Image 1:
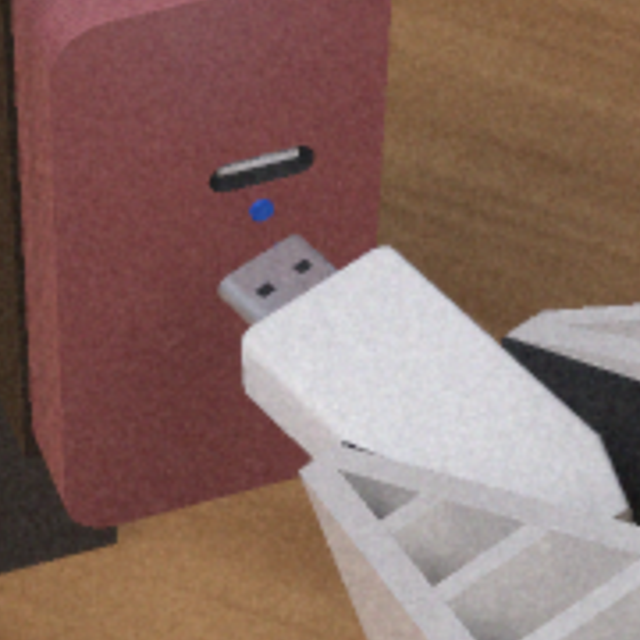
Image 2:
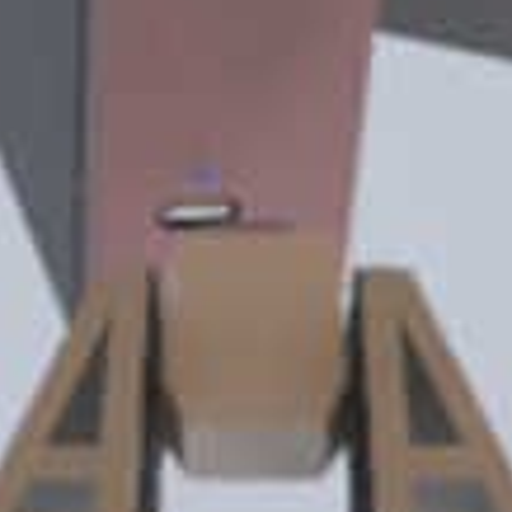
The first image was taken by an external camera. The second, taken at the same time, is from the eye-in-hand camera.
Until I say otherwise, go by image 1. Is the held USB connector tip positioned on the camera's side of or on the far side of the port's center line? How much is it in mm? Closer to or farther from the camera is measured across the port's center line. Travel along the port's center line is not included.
Far side, 0.5 mm
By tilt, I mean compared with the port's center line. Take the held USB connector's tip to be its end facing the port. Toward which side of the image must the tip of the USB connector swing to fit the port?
Right
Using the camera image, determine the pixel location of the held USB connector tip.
(258, 264)
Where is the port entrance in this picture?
(262, 169)
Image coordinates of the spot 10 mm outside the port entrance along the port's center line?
(305, 256)
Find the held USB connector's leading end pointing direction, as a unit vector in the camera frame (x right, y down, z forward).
[-0.60, -0.64, 0.48]
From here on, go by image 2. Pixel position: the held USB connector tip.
(254, 231)
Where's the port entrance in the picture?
(199, 215)
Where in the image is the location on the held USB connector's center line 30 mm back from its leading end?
(254, 395)
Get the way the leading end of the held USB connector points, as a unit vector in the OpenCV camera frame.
[0.00, -0.44, 0.90]
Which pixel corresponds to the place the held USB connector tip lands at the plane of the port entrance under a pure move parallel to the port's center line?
(230, 199)
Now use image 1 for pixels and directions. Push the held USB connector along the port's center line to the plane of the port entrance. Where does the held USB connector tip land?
(223, 193)
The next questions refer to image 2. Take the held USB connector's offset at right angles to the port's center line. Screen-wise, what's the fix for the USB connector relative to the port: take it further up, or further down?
Take it further down on the screen.
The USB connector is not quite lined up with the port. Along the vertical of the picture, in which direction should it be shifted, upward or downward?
Downward
